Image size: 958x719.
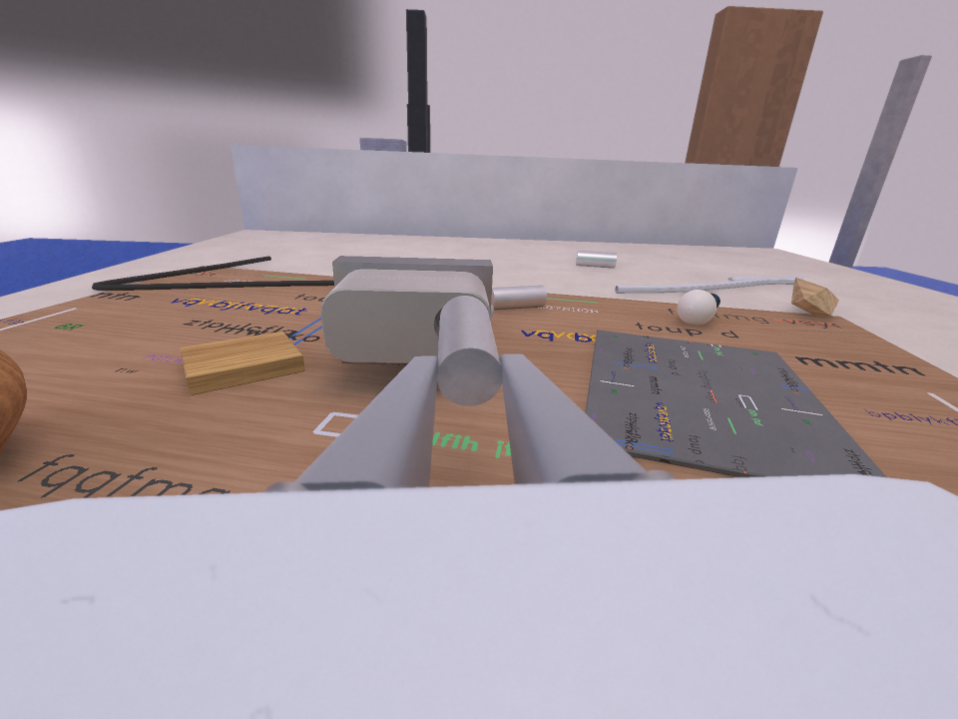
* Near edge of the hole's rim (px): (455, 303)
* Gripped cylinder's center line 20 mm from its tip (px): (466, 344)
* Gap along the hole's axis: 34.4 mm
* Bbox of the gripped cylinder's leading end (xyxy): [440, 295, 488, 341]
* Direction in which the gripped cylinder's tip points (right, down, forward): [-0.06, -0.44, 0.90]
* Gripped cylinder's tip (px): (464, 319)
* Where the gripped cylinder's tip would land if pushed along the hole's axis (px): (462, 291)
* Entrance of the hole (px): (456, 324)

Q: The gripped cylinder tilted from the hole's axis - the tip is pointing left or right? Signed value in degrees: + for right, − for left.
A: -0.8

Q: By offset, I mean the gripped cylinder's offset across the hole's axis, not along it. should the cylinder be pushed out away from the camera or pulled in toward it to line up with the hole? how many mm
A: pushed out away from the camera, 13.9 mm

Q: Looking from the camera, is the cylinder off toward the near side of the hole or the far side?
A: Near side

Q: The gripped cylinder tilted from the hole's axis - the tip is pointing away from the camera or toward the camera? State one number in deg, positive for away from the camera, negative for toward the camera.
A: -2.2

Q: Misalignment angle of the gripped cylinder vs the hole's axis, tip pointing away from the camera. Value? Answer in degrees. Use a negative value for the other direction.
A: -2.2
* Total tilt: 2.4°
